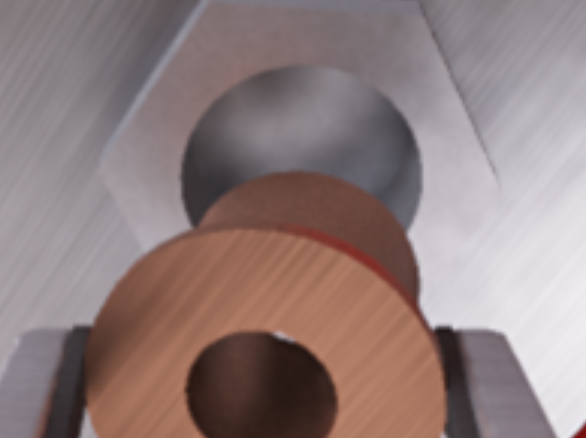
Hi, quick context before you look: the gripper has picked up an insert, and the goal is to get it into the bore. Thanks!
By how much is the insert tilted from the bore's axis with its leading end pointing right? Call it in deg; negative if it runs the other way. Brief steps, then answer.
Leading end at [303, 281]
20 mm back along its center line: [264, 390]
If it were straight, that would be at [309, 392]
The difference has a component of 44.7 px left
At about 12.87 px/mm, that's 44.7 / 12.87 = 3.5 mm
Its rear end leans asin(3.5 / 20) = 10° that way, so its leading end points right
Final answer: 10

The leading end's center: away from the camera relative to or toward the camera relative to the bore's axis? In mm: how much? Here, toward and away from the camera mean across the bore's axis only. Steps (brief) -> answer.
Leading end at [303, 281], bore at [301, 183]
Gap along the axis ≈ 11.2 mm
Pushed straight in, it lands at [300, 231]
Its miss has a component of 48.3 px away from the camera
Scale that way ≈ 9.8 px/mm
Offset = 48.3 / 9.8 = 4.9 mm
Final answer: 4.9 mm away

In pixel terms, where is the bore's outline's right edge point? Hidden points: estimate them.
[423, 175]

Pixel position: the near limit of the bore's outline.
[295, 65]

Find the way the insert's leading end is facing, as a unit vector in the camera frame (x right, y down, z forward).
[0.17, -0.47, 0.87]

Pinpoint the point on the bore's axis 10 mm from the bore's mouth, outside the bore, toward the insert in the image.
[304, 225]

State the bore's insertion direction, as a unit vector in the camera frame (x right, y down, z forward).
[0.00, -0.47, 0.88]
